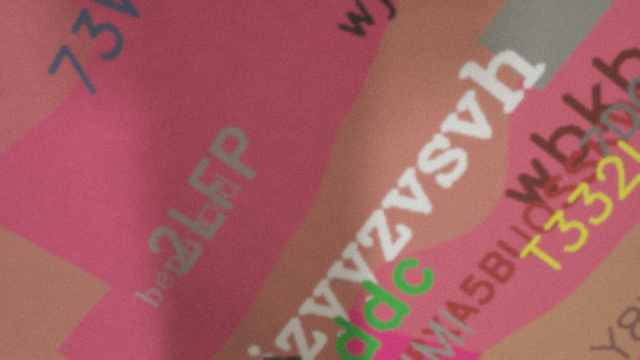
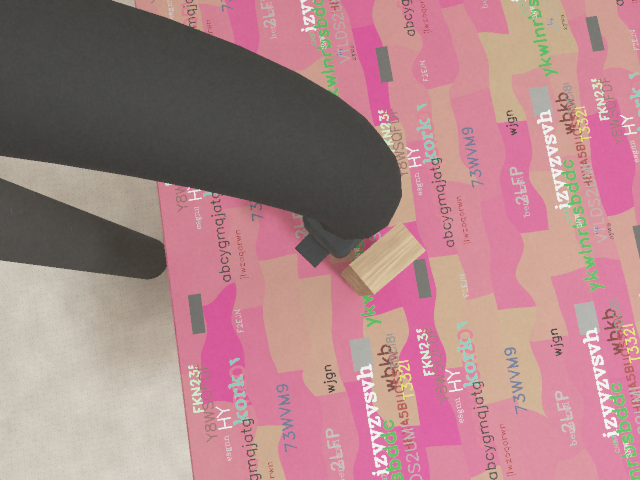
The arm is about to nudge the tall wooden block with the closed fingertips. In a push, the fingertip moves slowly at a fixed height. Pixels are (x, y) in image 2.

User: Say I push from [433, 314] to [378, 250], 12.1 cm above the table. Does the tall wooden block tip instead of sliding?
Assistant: Yes.
